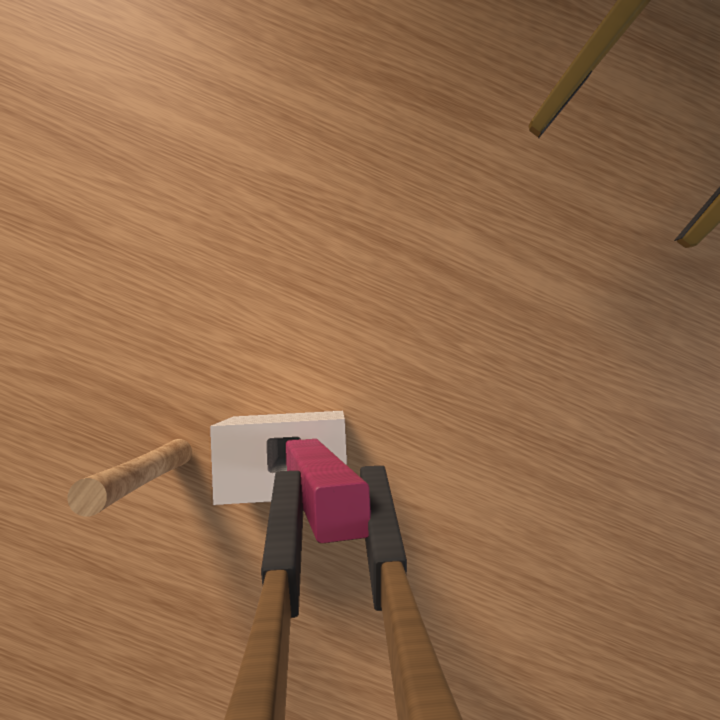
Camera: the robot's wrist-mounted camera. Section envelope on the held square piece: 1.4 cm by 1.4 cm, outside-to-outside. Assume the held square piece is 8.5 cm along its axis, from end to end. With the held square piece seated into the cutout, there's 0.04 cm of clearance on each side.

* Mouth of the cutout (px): (284,454)
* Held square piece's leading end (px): (303,456)
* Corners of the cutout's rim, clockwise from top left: (266,438), (301,436), (303,471), (267,473)
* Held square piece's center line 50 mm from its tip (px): (321,482)
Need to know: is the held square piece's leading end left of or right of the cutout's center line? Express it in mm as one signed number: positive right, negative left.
+7.9
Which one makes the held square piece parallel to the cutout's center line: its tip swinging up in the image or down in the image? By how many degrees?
0°
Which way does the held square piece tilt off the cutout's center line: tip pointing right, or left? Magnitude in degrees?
Left, 11°
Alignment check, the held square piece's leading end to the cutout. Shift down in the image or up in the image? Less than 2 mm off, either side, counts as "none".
none
